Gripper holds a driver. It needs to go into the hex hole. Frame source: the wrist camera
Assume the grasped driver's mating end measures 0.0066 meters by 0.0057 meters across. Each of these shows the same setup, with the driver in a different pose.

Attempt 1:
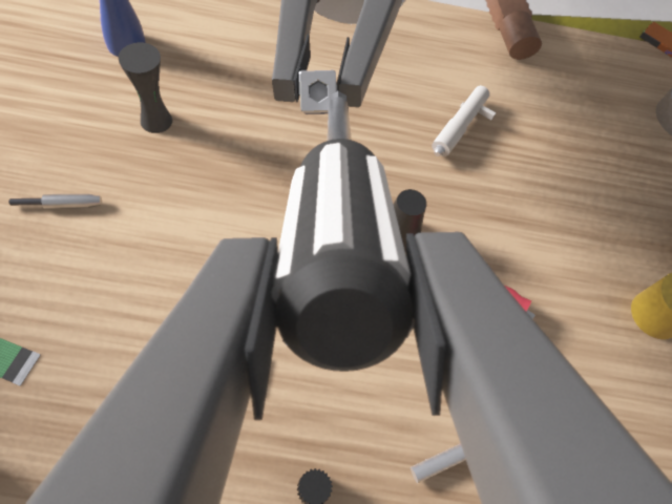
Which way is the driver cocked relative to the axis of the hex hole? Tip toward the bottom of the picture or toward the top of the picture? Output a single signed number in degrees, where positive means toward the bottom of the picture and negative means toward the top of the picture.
-16
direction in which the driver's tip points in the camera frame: [0.00, -0.45, 0.89]

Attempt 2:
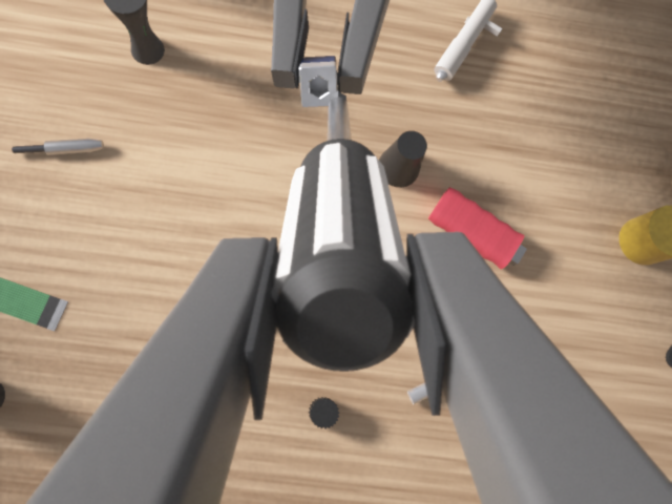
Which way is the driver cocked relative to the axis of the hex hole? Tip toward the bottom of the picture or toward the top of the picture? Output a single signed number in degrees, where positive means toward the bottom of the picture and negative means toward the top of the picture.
0
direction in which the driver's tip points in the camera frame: [0.00, -0.45, 0.89]

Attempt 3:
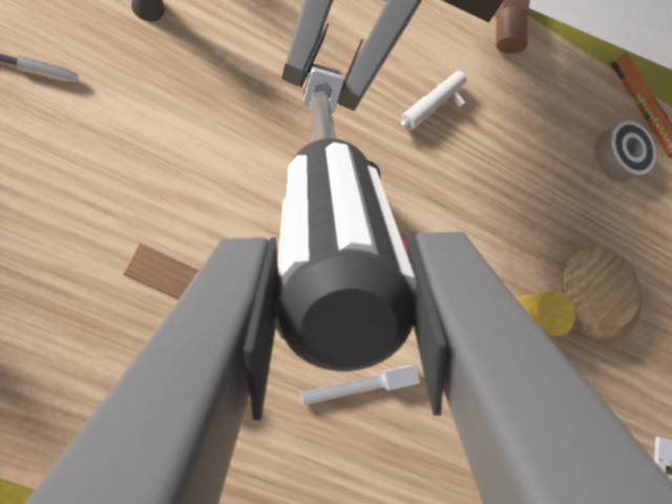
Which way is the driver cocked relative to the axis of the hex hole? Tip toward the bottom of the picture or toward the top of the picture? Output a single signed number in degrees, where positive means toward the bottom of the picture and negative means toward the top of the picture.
-3
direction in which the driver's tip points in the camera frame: [-0.05, -0.45, 0.89]
